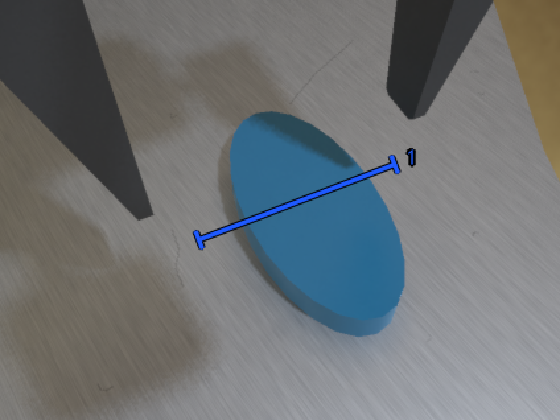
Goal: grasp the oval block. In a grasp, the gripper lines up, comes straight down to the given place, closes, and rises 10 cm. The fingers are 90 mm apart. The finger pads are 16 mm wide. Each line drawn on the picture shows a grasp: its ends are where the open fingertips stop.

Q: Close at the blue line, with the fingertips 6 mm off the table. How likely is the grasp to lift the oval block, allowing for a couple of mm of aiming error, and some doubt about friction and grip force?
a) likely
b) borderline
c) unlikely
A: a
